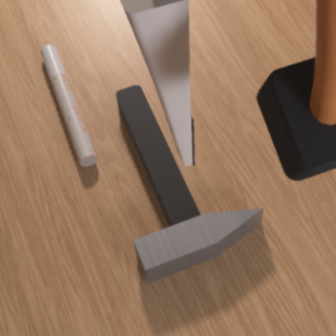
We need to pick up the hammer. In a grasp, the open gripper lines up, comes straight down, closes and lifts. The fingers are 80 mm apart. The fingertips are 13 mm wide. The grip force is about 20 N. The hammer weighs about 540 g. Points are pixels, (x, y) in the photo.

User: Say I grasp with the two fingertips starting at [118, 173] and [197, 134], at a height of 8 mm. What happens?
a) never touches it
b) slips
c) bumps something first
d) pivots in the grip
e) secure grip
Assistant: d
